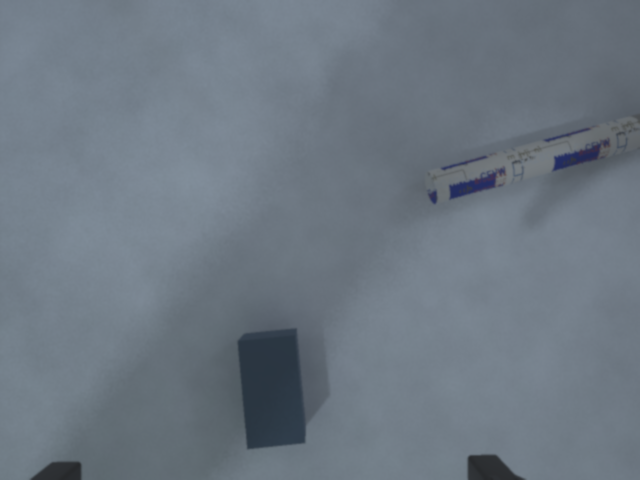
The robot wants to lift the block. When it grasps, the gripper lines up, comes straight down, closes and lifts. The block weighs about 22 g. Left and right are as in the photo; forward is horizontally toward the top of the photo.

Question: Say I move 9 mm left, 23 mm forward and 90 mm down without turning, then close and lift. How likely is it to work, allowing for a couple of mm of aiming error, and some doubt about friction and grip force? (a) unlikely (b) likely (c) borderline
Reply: c

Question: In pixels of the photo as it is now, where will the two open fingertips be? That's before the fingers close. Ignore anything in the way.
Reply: [158, 335] and [383, 332]
